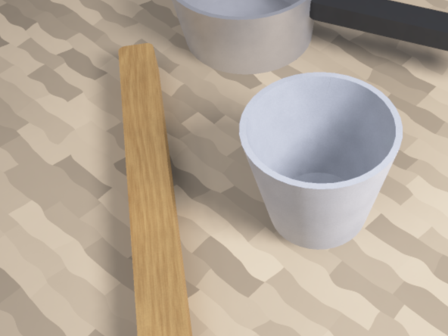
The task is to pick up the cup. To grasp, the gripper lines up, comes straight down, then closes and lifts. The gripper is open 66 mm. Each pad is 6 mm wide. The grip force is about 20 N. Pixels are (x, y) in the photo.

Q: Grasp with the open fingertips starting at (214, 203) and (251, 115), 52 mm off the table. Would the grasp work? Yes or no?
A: No
